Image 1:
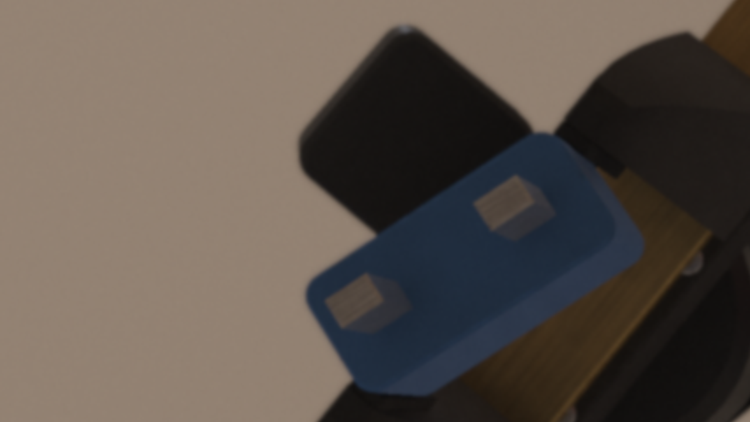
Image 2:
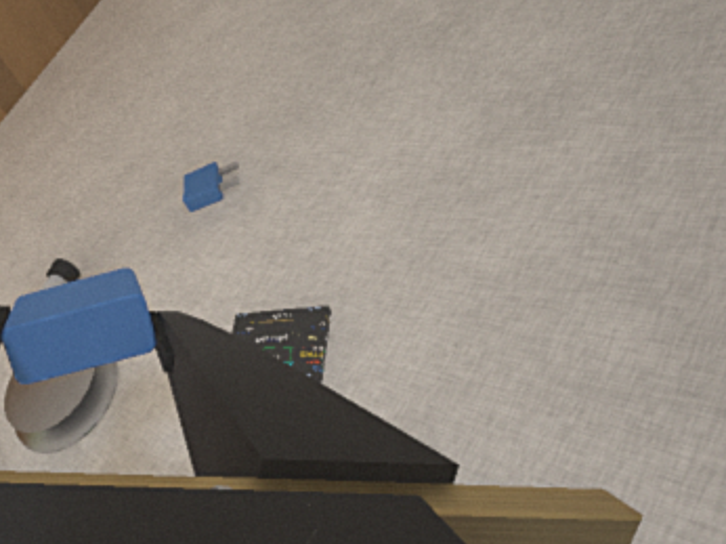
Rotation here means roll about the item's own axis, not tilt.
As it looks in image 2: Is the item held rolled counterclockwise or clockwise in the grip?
Counterclockwise
